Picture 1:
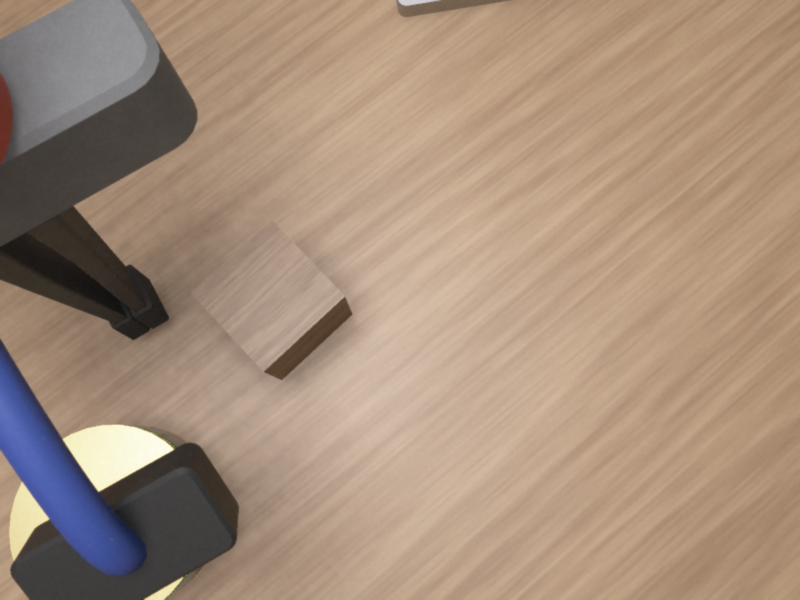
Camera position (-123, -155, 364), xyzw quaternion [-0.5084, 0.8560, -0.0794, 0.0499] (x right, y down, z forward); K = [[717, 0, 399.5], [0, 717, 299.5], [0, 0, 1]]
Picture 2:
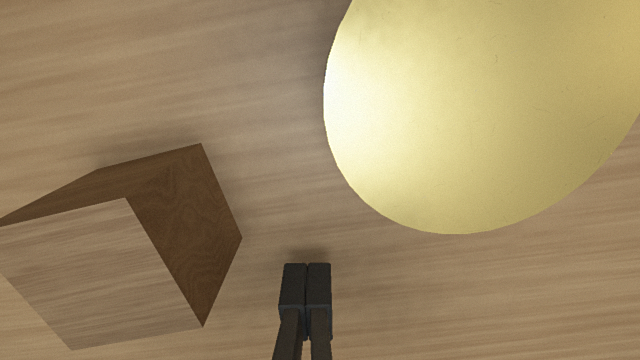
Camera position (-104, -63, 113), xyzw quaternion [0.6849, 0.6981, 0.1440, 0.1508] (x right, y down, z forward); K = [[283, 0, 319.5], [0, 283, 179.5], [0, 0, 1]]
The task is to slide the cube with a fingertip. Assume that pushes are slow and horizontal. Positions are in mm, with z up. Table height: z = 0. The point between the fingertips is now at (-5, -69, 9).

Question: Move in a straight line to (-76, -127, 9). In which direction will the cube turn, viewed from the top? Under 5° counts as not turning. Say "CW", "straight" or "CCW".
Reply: CCW
